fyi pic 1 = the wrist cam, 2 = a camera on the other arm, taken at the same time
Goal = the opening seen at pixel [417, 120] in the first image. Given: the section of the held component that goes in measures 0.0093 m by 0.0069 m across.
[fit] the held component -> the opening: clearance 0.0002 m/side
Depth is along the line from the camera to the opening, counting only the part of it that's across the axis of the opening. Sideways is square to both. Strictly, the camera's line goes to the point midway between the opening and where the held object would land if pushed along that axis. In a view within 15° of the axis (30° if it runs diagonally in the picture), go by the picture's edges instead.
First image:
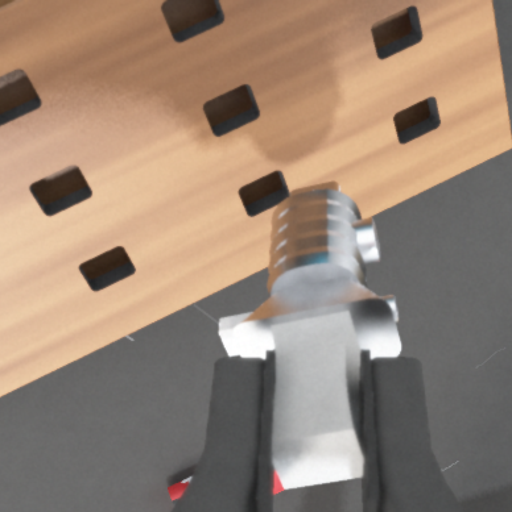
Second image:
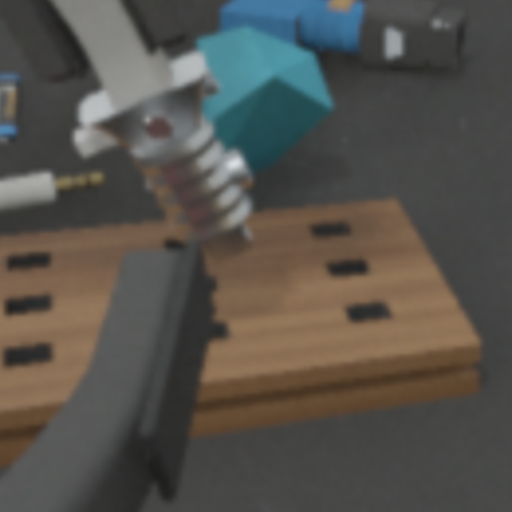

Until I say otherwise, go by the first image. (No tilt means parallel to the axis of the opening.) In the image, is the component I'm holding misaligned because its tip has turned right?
Yes
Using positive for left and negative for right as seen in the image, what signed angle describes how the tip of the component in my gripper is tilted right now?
-19°
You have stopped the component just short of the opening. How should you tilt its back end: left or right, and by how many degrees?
Right, 19°
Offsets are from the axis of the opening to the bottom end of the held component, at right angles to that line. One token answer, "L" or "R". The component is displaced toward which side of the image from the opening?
L
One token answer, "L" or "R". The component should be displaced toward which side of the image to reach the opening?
R
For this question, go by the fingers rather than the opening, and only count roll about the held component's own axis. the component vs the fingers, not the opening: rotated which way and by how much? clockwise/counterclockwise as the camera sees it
counterclockwise, 14°
